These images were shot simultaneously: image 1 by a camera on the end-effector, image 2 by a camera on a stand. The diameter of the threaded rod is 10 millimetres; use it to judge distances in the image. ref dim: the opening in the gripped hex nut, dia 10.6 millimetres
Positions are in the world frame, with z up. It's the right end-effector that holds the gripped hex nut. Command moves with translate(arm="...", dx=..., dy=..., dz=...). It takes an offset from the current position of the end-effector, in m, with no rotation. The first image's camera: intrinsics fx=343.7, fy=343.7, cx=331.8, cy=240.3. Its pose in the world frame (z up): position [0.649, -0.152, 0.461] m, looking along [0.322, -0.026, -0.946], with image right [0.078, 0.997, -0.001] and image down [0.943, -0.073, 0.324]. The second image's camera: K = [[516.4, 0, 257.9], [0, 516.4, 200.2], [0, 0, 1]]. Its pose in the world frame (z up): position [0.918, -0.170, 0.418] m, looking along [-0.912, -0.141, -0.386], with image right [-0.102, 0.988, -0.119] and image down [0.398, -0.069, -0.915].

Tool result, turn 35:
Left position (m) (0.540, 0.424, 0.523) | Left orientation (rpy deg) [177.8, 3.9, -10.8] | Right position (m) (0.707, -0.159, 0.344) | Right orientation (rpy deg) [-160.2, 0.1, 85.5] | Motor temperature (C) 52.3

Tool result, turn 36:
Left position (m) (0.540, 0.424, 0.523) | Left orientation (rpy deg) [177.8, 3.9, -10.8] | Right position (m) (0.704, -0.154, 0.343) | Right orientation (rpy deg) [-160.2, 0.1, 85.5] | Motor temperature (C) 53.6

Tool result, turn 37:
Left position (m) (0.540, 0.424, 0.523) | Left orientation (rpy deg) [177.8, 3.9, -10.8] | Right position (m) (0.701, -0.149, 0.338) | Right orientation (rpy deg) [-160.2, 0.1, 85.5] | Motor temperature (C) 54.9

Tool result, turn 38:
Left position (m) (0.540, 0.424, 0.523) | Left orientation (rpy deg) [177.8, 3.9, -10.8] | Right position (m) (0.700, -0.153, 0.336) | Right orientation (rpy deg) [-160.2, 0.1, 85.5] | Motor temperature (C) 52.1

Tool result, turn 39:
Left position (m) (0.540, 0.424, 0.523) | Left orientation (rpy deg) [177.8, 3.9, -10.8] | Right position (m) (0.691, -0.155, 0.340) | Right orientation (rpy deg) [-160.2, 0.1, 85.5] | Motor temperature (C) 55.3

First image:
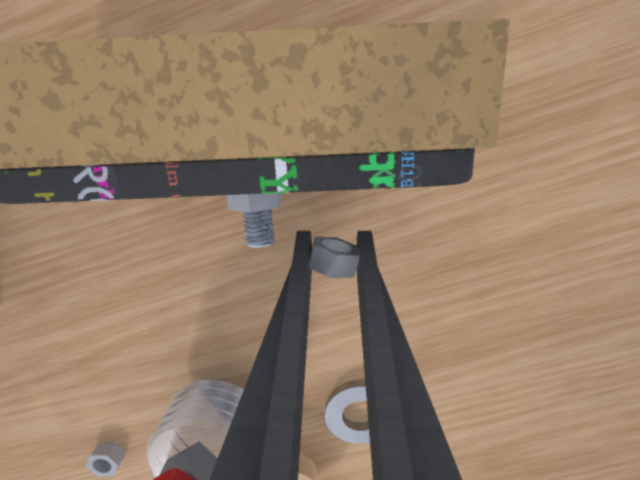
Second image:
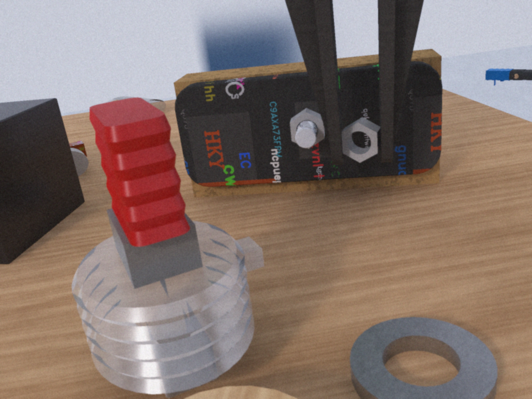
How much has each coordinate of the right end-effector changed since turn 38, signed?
(-0.009, -0.002, 0.004)
